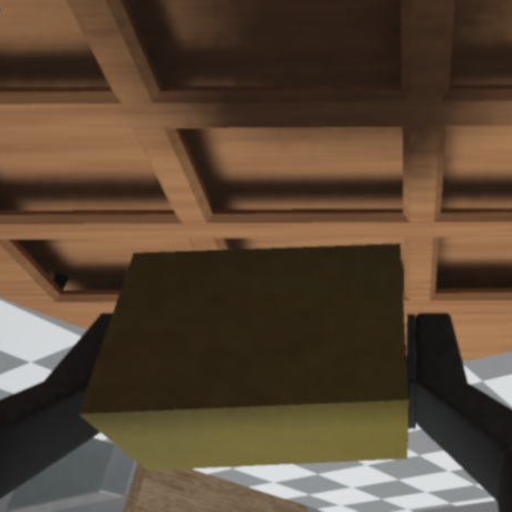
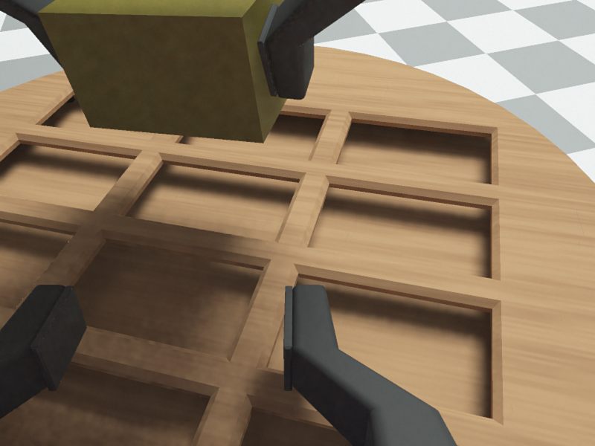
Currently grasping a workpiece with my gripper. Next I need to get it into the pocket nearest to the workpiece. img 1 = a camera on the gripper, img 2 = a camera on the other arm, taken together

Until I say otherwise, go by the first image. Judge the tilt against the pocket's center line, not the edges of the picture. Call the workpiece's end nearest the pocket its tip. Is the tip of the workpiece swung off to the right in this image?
No.
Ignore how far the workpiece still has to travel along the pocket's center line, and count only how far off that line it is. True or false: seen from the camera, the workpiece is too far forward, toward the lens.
False
